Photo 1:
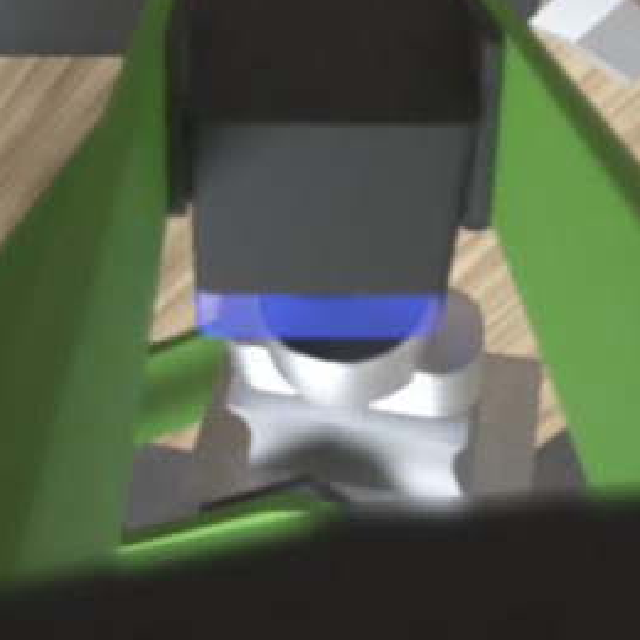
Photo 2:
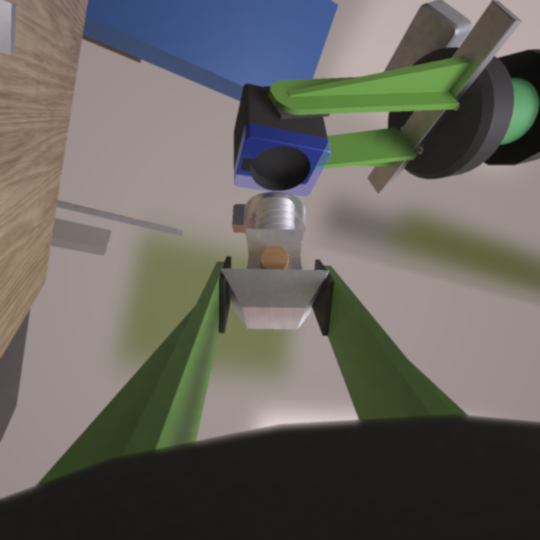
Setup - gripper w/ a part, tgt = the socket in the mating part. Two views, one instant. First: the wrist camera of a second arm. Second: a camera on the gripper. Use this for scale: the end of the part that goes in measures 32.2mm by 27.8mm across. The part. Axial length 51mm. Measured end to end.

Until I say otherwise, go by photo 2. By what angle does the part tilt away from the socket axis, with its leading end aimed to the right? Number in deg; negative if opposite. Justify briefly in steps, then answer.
Leading end at x=274, y=208
50 mm back along its center line: x=273, y=316
If it were straight, that would be at x=282, y=310
The difference has a component of 10.6 px to the left
At about 2.55 px/mm, that's 10.6 / 2.55 = 4.2 mm
Its rear end leans asin(4.2 / 50) = 5° that way, so its leading end points to the right
Answer: 5
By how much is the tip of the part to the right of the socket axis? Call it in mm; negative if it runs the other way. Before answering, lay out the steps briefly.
Leading end at x=274, y=208, socket at x=280, y=170
Gap along the axis ≈ 19.3 mm
Pushed straight in, it lands at x=271, y=177
Its miss has a component of 9.2 px to the left
Scale that way ≈ 2.1 px/mm
Offset = 9.2 / 2.1 = 4.4 mm
Answer: -4.4
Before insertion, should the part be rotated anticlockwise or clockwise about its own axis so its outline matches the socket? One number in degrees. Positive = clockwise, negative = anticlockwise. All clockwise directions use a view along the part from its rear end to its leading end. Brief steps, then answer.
Across its leading end, its midline runs from x=240, y=208 to x=308, y=209
Matched to the socket, that would run from x=241, y=203 to x=306, y=213
So it's rolled about 15° anticlockwise
Answer: 15
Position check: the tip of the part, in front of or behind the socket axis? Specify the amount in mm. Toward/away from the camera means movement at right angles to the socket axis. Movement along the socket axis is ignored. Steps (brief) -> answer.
Photo 2: leading end at x=274, y=208, socket at x=280, y=170
Photo 1: leading end at x=343, y=287, socket at x=314, y=216
Let g be the gap along the axis, d the offset away from photo 2's camera, and s the offset to the right in photo 2
s ≈ -4.4 mm
In photo 2 it looks 16.4 mm out along the axis: 0.7 g + 0.71 d + 0.01 s = 16.4
In photo 1 it looks 5.1 mm across the axis (right is positive): 0.96 d - 0.27 s = 5.1
Solving: g = 19.4 mm, d = 4.1 mm
Answer: Behind, 4.1 mm
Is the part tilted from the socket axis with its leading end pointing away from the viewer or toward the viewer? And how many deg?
Toward, 7°
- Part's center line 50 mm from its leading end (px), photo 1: x=369, y=448
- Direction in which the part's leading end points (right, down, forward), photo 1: [-0.14, -0.73, -0.67]
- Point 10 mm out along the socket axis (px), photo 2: x=282, y=186
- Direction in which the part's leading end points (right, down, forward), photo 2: [0.02, -0.93, 0.37]
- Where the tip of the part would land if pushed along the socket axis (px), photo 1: x=351, y=201
